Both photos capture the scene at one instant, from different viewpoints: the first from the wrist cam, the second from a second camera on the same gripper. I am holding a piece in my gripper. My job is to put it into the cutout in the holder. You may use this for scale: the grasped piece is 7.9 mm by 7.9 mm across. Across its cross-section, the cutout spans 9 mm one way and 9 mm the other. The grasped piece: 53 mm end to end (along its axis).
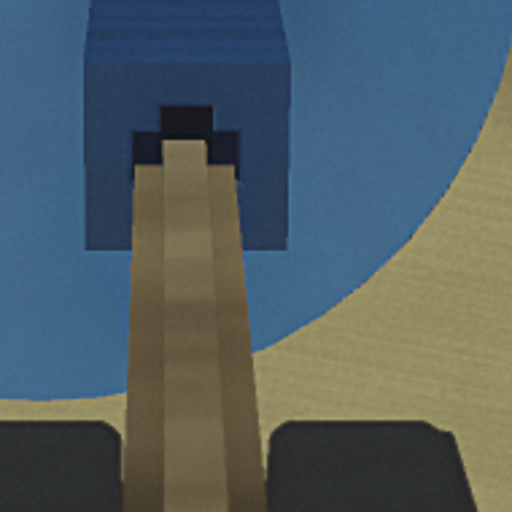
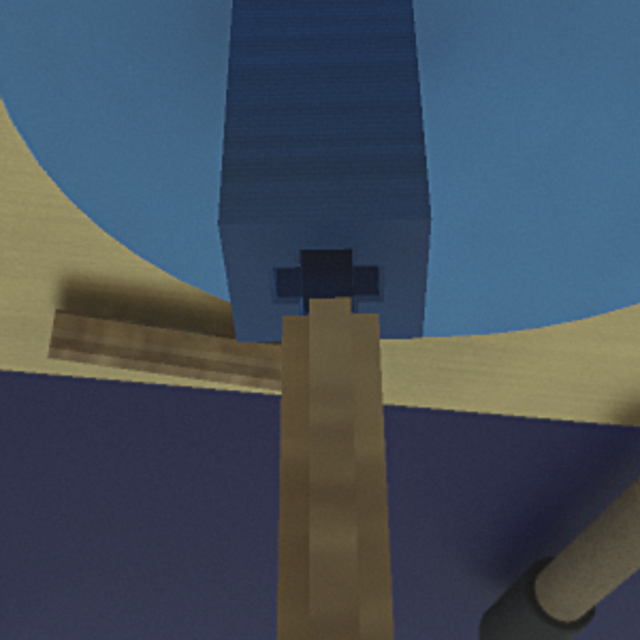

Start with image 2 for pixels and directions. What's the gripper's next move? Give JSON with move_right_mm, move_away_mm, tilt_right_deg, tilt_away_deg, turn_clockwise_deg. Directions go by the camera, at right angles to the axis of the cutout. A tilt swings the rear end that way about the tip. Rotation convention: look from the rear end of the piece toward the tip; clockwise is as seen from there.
{"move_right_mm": -0.3, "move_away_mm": 0.0, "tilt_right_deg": 0, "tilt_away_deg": 0, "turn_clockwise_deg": 0}
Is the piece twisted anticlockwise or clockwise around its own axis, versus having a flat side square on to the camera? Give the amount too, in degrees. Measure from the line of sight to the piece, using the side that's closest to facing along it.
0.8° anticlockwise
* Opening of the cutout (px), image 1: (186, 158)
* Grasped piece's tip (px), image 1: (184, 185)
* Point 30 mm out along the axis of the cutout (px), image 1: (195, 398)
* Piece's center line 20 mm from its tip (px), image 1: (188, 341)
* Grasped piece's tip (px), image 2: (331, 326)
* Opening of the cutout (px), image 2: (327, 285)
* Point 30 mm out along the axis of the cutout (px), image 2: (331, 631)
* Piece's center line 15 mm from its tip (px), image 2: (333, 490)
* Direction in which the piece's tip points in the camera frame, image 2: [-0.01, -0.79, 0.61]
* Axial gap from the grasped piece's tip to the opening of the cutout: 4 mm
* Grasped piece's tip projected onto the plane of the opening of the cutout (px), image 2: (330, 284)
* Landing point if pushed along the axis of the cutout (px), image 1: (183, 158)
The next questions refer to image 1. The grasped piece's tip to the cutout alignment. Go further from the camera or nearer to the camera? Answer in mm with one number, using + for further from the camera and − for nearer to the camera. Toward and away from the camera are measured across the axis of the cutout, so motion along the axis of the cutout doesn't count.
0
